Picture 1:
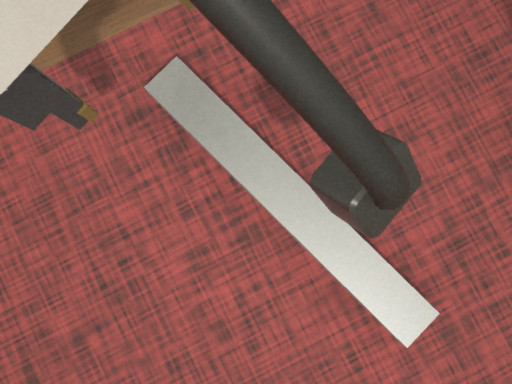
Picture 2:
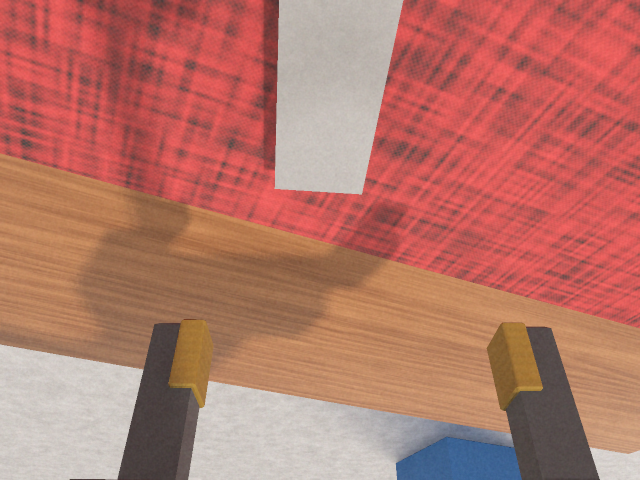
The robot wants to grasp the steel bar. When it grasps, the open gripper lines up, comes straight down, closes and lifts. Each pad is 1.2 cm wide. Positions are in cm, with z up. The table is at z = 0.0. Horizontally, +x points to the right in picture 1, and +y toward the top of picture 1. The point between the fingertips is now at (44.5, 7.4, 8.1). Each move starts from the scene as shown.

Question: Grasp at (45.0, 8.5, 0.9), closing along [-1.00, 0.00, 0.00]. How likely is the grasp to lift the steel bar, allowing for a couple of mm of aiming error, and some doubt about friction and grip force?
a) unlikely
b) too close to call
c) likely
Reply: a

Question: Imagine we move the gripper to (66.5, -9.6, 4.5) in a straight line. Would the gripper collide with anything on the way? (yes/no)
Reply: no

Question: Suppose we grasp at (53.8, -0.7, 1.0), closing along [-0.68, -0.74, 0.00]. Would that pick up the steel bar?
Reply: Yes

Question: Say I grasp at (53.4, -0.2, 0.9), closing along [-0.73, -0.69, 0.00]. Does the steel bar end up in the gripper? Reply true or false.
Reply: true

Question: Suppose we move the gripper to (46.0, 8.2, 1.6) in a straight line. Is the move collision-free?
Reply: Yes.

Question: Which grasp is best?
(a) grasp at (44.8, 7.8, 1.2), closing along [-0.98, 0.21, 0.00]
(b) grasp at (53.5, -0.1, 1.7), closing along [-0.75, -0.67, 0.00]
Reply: (b)
